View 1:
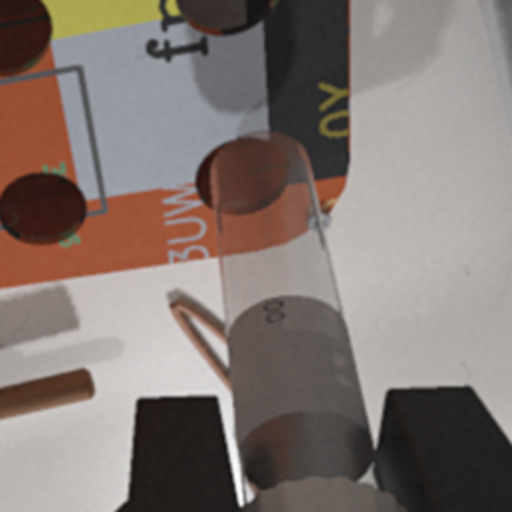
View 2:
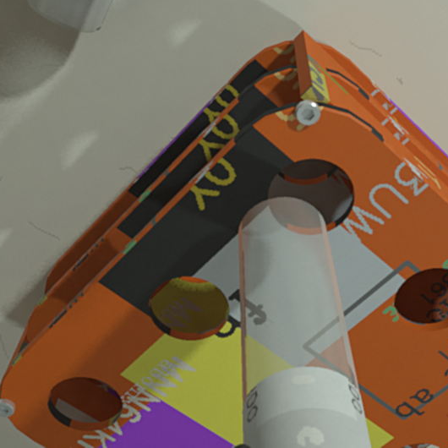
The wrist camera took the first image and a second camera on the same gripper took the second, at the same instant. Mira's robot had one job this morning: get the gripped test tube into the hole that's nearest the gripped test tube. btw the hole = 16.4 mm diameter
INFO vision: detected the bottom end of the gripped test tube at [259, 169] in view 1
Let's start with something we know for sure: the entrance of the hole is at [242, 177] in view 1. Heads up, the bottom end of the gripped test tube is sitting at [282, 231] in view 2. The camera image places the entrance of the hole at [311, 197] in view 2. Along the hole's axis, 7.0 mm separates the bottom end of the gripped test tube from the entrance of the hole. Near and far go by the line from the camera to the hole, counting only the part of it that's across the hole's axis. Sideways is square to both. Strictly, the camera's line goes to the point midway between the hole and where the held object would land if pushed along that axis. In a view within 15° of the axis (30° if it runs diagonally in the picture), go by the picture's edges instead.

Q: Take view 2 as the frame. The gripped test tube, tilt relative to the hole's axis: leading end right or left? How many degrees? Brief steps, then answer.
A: Leading end at [282, 231]
30 mm back along its center line: [295, 347]
If it were straight, that would be at [286, 339]
The difference has a component of 7.7 px right
At about 6.86 px/mm, that's 7.7 / 6.86 = 1.1 mm
Its back end leans asin(1.1 / 30) = 2° that way, so its leading end points left
Final answer: 2° left
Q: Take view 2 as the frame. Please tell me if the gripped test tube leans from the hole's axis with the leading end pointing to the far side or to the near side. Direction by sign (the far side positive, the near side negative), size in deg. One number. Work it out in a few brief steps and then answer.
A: If it were straight, the gripped test tube would be seen about 31° from end-on
It's seen about 35° from end-on
Its back end leans 35 - 31 = 4° to the far side, so its leading end points to the near side
Final answer: -4
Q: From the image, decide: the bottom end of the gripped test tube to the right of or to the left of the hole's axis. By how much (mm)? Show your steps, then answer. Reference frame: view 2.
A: Leading end at [282, 231], hole at [311, 197]
Gap along the axis ≈ 7.0 mm
Pushed straight in, it lands at [281, 212]
Its miss has a component of 31.2 px left
Scale that way ≈ 5.3 px/mm
Offset = 31.2 / 5.3 = 5.9 mm
Final answer: 5.9 mm left
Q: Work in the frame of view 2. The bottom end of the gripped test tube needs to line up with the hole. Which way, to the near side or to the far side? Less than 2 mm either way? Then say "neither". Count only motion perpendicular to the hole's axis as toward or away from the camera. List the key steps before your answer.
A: View 2: leading end at [282, 231], hole at [311, 197]
View 1: leading end at [259, 169], hole at [242, 177]
Let g be the gap along the axis, d the offset away from view 2's camera, and s the offset to the right in view 2
s ≈ -5.9 mm
In view 2 it looks 5.4 mm out along the axis: 0.48 g + 0.87 d + 0.04 s = 5.4
In view 1 it looks -0.6 mm out along the axis: 0.58 g - 0.63 d + 0.52 s = -0.6
Solving: g = 7.1 mm, d = 2.6 mm
Final answer: Near side
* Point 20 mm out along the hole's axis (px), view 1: [260, 247]
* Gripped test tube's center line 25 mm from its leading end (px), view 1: [274, 262]
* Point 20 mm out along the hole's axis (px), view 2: [318, 256]
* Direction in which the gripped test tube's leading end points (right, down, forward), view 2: [-0.09, -0.55, 0.83]
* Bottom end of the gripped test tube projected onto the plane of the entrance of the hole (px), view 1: [252, 146]
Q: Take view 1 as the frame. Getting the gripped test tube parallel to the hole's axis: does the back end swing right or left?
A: Right
